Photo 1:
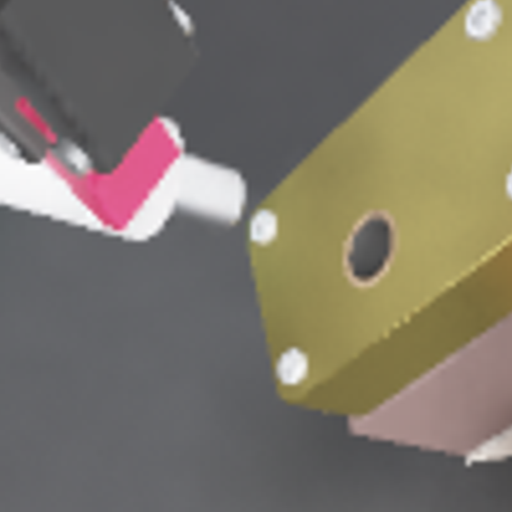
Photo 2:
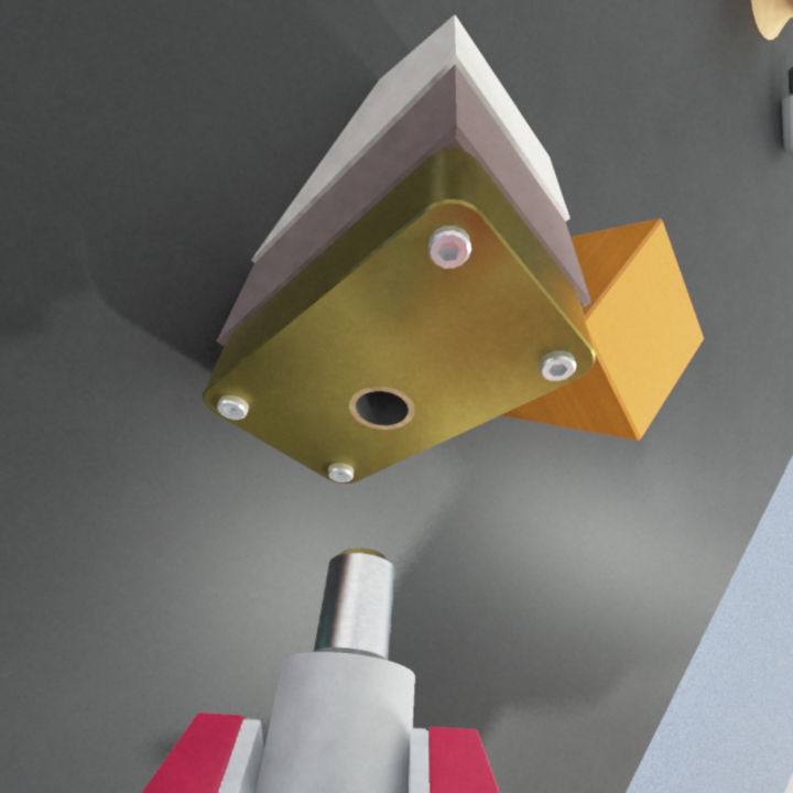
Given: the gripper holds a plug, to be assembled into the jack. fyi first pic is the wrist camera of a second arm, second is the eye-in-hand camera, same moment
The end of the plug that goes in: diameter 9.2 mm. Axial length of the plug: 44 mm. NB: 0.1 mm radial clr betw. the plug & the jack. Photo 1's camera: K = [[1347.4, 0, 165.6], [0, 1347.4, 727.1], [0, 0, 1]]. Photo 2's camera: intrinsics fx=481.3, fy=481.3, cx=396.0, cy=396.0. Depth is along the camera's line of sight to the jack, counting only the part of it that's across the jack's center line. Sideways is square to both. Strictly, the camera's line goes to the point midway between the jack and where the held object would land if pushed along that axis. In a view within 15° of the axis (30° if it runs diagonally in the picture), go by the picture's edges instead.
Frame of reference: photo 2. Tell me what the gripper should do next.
It's lined up and straight, so guide it straight in.
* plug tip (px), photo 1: [230, 205]
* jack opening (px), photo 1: [370, 248]
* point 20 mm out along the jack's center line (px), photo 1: [269, 217]
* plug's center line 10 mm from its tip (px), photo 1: [172, 187]
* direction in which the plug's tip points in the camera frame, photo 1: [0.82, 0.02, 0.58]
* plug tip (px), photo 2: [363, 558]
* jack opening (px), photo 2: [381, 408]
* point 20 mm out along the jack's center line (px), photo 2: [369, 510]
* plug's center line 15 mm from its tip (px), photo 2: [347, 680]
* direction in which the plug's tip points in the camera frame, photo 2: [0.08, -0.74, 0.67]
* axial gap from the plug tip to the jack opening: 27.3 mm
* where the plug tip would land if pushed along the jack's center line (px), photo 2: [381, 409]
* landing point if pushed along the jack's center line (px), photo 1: [370, 249]
